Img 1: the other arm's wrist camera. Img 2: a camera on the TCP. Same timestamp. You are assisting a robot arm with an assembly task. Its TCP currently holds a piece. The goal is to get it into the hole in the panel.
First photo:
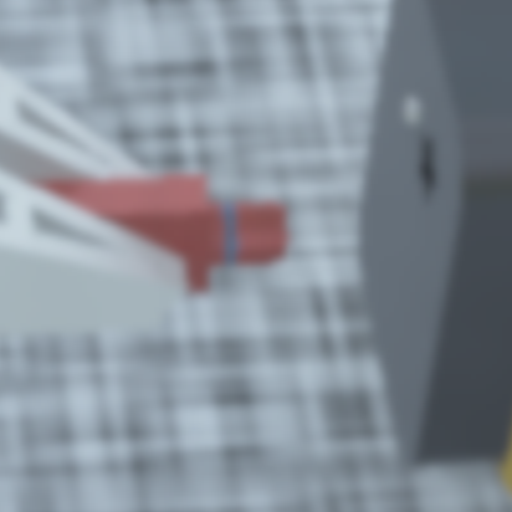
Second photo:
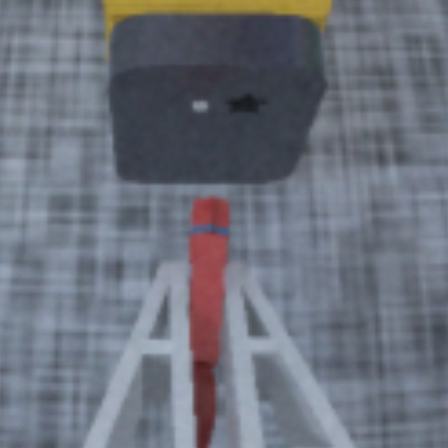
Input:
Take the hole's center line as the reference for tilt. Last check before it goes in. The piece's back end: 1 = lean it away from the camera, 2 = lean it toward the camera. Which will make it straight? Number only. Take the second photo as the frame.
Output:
2
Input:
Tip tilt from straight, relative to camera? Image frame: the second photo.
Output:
4° toward the camera.
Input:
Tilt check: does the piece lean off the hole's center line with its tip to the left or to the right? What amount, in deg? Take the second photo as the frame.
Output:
right, 5°
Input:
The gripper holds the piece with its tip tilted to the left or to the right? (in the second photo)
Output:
The tip is tilted to the right.
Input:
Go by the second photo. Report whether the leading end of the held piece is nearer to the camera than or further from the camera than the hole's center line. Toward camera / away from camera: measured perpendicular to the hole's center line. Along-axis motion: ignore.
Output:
further
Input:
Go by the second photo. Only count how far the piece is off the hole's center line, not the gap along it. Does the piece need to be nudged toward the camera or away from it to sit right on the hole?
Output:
Toward it
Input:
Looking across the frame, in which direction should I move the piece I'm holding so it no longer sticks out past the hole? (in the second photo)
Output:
To the right.
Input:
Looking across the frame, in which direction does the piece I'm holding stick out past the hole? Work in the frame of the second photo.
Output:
To the left.
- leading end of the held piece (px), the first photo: (287, 230)
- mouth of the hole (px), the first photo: (427, 165)
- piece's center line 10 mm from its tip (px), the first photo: (164, 236)
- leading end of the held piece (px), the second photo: (211, 200)
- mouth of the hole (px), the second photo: (246, 104)
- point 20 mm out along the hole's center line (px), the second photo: (253, 245)
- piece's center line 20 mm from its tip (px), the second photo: (202, 339)
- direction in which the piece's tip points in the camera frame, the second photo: [0.08, -0.92, 0.39]
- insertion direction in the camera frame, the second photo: [0.00, -0.89, 0.46]
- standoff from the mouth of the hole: 10 mm
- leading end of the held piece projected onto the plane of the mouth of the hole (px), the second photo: (209, 139)
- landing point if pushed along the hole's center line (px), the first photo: (402, 224)
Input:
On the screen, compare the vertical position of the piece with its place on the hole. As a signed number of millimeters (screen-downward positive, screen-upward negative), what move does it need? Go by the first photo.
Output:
-5 mm
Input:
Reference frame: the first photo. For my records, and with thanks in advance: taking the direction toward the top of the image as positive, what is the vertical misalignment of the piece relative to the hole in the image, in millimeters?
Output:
-5 mm
